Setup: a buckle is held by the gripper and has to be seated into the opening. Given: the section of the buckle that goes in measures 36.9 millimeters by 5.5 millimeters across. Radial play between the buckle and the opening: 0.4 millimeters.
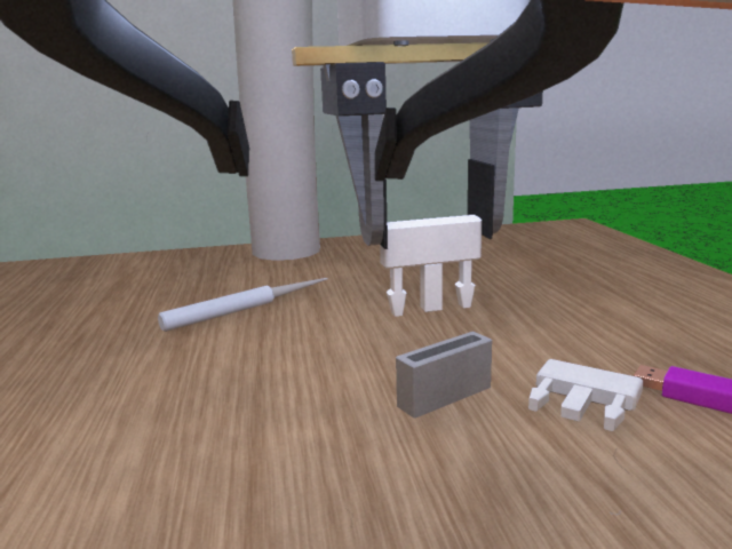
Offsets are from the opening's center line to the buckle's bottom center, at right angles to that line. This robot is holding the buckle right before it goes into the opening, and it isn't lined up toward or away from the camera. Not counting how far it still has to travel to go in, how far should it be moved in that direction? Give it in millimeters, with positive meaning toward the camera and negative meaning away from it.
-3.0 mm
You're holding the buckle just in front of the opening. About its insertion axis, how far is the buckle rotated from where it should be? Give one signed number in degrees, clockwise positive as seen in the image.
+20°
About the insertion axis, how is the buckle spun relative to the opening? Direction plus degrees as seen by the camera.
CW 20°
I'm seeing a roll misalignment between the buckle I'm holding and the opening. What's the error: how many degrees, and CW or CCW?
20° CW
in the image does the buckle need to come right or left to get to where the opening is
right
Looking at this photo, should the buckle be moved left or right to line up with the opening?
It should be moved right.
